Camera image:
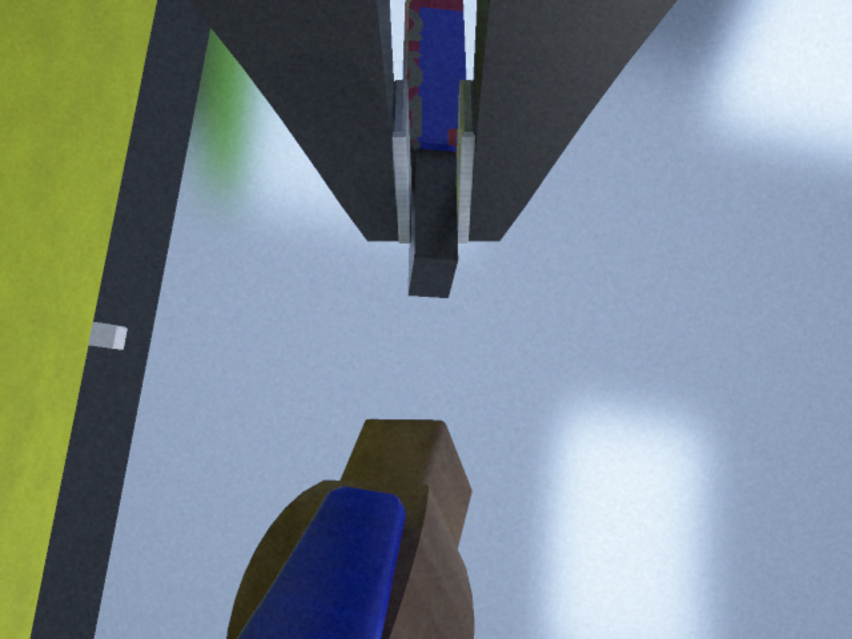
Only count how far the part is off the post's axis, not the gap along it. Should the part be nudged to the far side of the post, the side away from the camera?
Yes

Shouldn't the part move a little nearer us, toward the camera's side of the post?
No

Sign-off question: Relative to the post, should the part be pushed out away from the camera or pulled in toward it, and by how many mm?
Out away from the camera, 1.2 mm

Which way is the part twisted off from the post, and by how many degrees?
Counterclockwise, 25°

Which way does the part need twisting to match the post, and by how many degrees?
Clockwise, 25°

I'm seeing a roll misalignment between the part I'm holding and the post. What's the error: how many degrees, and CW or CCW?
25° CCW

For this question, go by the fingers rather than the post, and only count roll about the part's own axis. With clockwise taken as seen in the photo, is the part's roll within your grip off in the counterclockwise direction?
Yes

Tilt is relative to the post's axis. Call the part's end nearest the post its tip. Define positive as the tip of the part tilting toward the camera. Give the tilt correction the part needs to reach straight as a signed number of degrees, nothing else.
16

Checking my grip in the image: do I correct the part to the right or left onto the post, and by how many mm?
Right, 1.7 mm

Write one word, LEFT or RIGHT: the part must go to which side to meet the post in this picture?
RIGHT

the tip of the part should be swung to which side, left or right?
left

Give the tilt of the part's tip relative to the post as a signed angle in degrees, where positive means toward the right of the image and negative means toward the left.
+15°

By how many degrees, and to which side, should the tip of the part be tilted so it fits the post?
15° to the left
